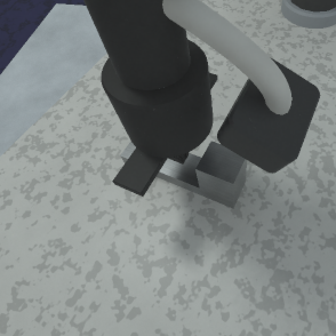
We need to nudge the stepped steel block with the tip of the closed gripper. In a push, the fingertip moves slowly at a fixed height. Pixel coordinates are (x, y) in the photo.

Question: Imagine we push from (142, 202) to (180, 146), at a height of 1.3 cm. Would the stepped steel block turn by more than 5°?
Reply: Yes
